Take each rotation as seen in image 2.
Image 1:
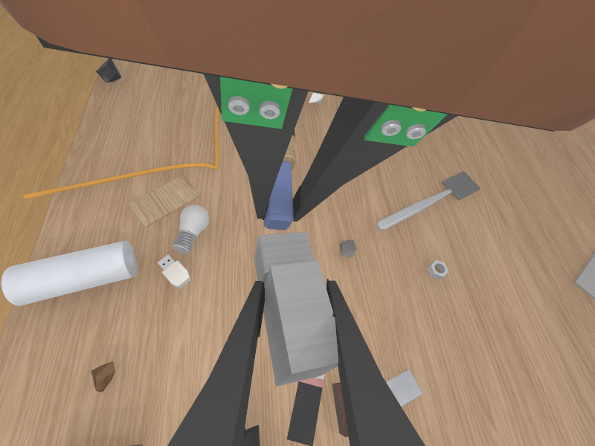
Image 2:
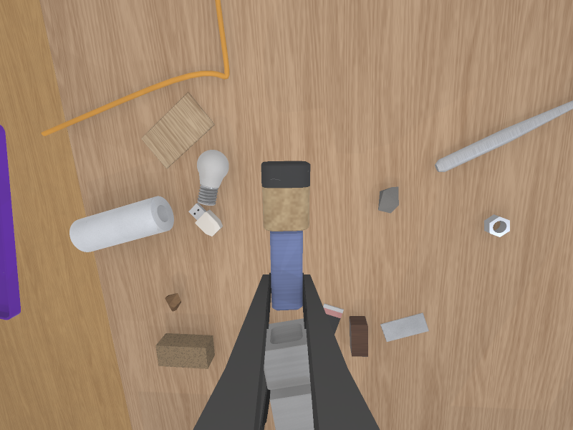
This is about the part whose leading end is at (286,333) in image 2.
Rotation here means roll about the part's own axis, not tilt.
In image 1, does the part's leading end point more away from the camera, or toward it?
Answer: away
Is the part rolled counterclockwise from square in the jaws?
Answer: yes
